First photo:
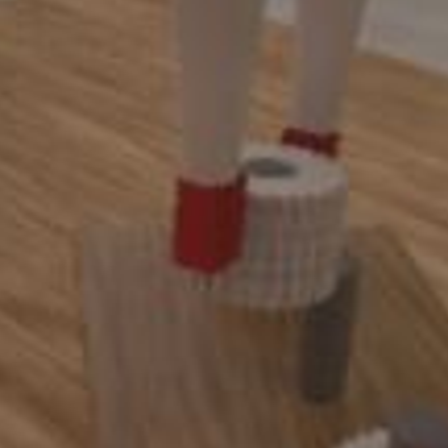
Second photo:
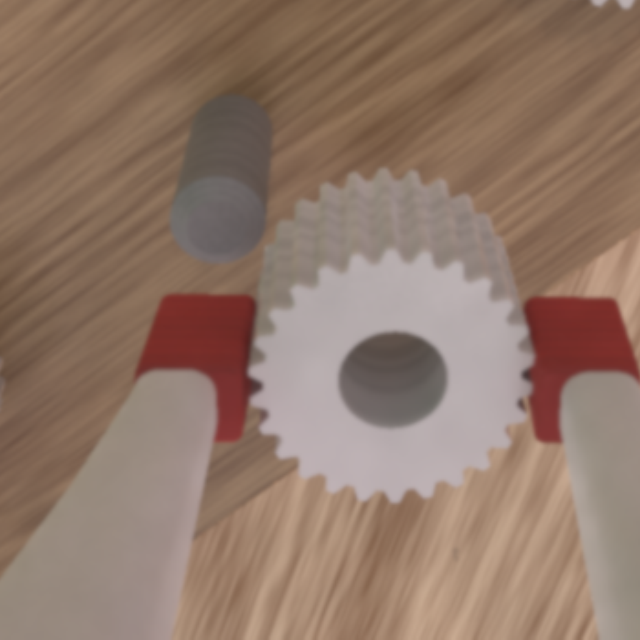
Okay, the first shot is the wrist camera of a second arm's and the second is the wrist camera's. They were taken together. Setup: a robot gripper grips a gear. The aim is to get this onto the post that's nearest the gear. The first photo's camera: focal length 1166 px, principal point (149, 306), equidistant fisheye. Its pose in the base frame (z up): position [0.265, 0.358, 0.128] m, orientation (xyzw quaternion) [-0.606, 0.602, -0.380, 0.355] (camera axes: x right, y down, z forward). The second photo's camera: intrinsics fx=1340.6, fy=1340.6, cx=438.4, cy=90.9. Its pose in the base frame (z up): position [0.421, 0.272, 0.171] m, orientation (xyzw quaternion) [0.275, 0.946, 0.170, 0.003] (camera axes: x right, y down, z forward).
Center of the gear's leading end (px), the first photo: (259, 275)
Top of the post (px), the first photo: (335, 252)
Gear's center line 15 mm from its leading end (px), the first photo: (266, 197)
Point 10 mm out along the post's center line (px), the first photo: (340, 204)
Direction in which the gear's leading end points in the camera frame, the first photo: [-0.05, 0.89, 0.45]
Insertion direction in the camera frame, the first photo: [-0.03, 0.89, 0.46]
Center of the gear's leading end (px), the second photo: (385, 284)
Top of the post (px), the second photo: (216, 228)
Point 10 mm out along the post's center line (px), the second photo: (210, 269)
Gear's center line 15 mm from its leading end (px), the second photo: (390, 352)
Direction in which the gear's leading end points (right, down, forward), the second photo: [-0.08, -0.32, 0.95]
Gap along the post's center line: 0.4 mm
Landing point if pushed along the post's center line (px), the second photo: (385, 282)
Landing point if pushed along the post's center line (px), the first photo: (259, 277)

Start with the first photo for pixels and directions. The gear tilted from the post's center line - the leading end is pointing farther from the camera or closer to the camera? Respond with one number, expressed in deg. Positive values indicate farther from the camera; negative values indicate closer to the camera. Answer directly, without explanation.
-1

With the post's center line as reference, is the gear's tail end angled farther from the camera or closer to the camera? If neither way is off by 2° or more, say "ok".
ok

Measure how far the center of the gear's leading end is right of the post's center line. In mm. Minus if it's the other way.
-13.5

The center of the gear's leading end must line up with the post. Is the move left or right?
Right

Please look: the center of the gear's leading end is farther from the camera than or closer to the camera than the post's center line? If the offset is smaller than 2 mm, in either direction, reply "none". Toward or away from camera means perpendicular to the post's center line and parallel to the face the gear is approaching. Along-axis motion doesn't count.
Closer

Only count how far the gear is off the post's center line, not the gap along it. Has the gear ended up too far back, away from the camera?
No

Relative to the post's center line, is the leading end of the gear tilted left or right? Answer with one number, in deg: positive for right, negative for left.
-1
